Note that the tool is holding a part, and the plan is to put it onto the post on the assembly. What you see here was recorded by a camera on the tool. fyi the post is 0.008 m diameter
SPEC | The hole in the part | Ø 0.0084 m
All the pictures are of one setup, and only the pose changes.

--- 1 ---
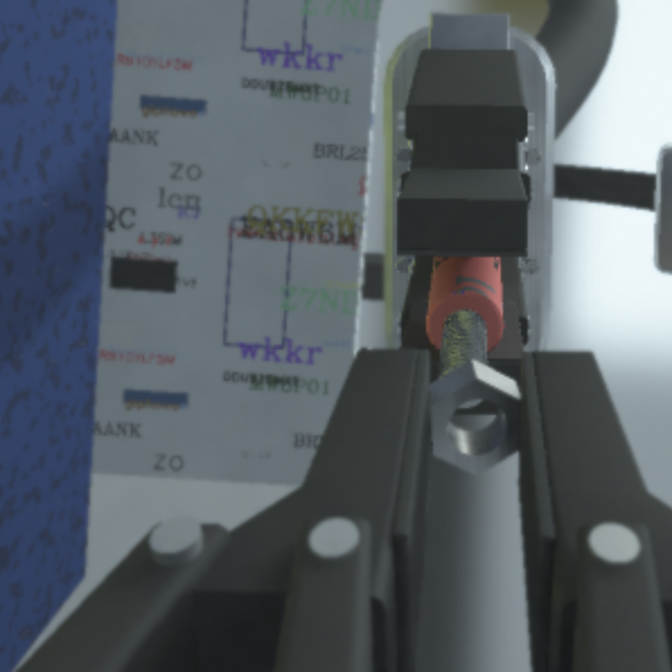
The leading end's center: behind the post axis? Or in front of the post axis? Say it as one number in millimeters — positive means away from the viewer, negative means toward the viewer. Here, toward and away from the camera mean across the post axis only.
0.0

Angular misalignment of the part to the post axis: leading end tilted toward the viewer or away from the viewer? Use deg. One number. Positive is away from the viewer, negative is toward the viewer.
9

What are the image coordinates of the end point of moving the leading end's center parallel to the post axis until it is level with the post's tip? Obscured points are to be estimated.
[472, 388]

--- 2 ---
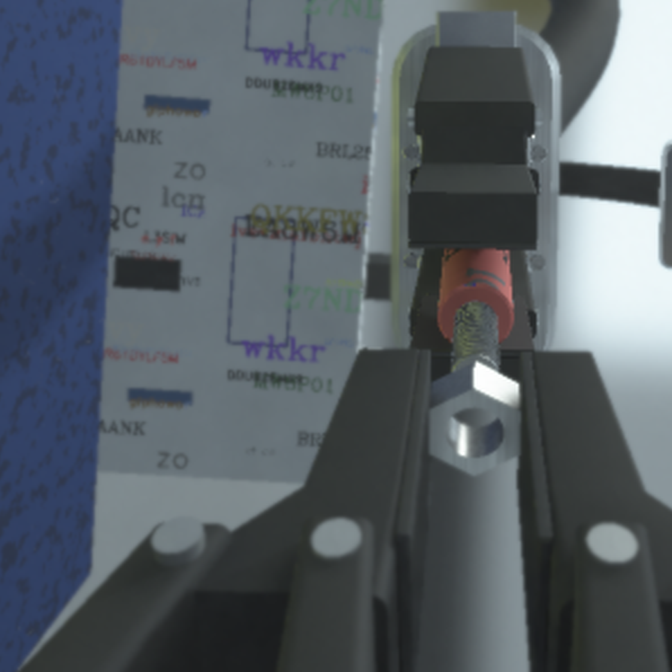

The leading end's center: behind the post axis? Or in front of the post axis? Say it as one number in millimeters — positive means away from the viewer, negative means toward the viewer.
0.0

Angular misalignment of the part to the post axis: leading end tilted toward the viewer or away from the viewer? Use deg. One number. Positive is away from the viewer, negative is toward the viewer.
0

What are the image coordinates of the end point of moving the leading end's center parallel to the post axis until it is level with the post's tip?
[475, 377]

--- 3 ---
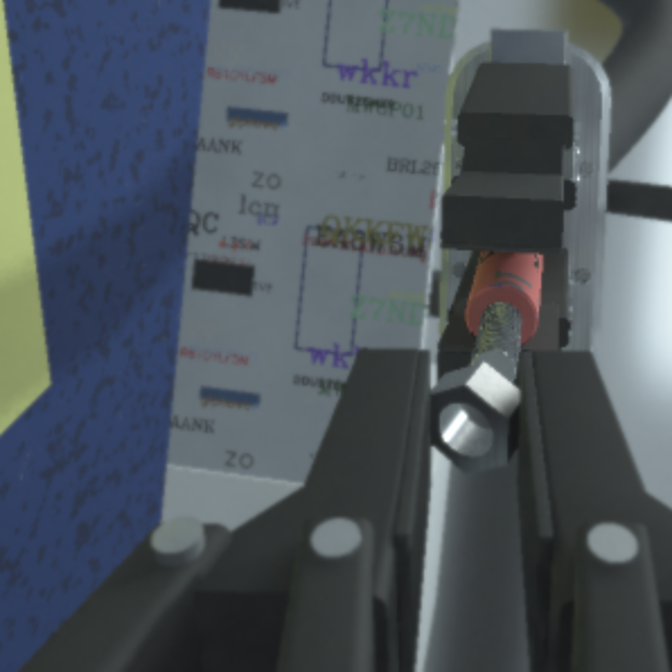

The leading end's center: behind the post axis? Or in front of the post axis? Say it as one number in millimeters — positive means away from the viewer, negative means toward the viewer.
-2.3

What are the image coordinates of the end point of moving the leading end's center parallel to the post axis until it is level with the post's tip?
[492, 358]

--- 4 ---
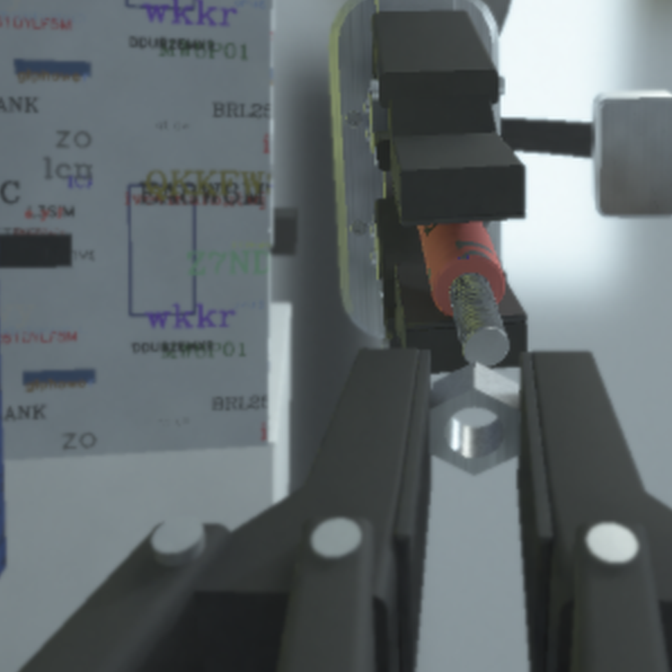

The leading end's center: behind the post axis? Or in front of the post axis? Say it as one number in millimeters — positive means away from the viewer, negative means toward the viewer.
0.5

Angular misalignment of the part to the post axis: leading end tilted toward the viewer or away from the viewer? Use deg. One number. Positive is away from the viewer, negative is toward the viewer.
6

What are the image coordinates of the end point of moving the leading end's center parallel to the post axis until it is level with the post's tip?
[464, 357]

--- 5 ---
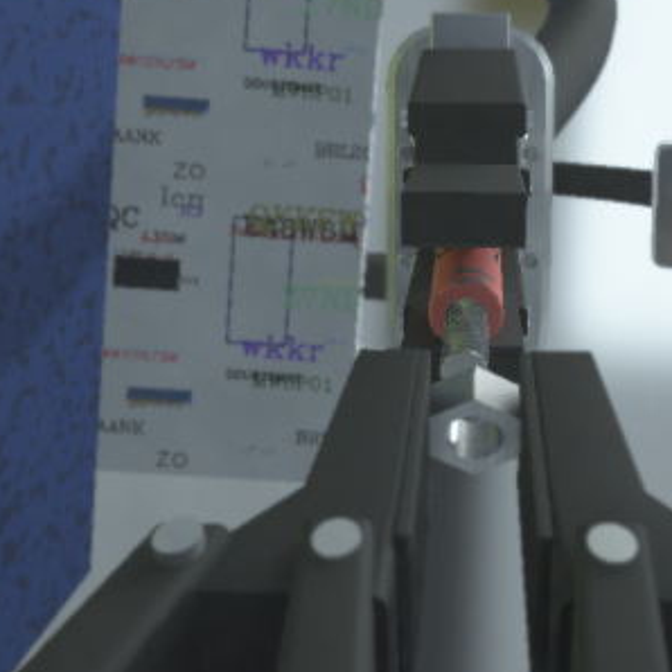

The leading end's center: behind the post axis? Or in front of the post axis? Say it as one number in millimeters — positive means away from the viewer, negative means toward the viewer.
-1.2

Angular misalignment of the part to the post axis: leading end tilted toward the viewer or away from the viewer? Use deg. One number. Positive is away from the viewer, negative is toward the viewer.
-10

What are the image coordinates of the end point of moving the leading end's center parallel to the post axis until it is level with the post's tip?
[475, 366]

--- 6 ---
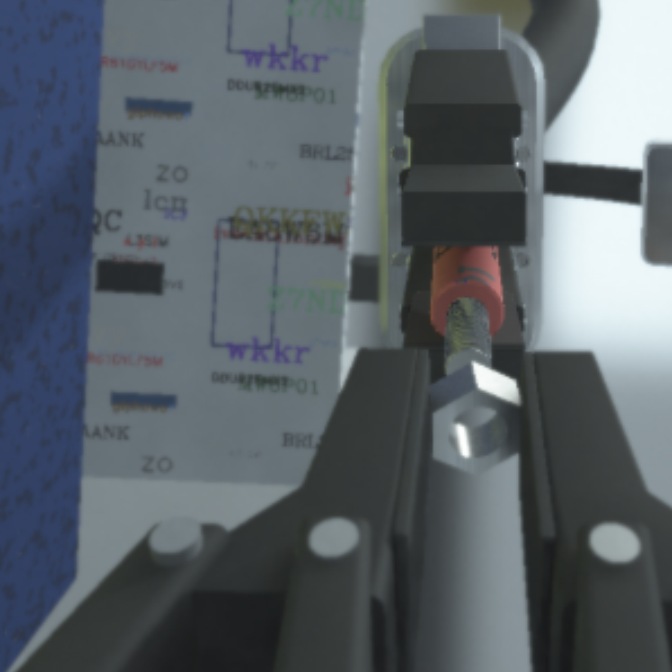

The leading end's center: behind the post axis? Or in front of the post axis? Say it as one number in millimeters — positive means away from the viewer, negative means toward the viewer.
-1.5

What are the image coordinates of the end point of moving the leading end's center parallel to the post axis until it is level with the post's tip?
[470, 362]

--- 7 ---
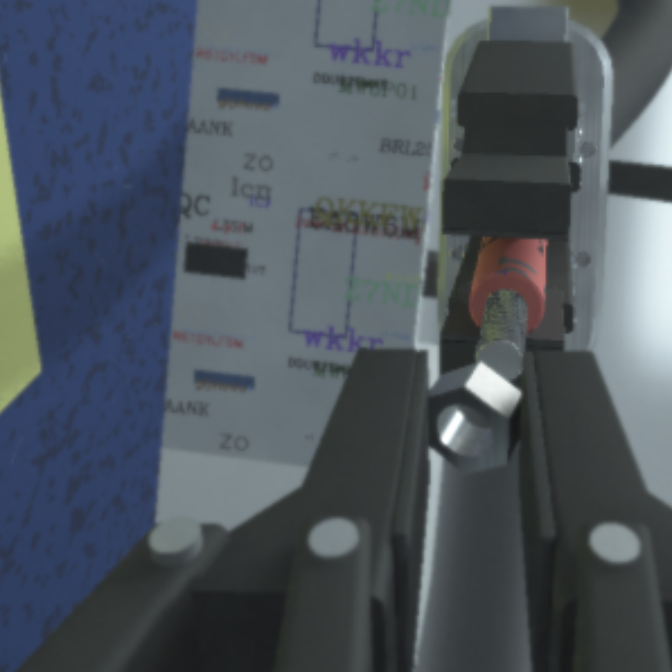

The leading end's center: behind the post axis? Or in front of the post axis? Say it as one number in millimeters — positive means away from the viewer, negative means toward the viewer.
1.9

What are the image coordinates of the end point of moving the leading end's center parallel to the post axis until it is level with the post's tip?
[485, 370]
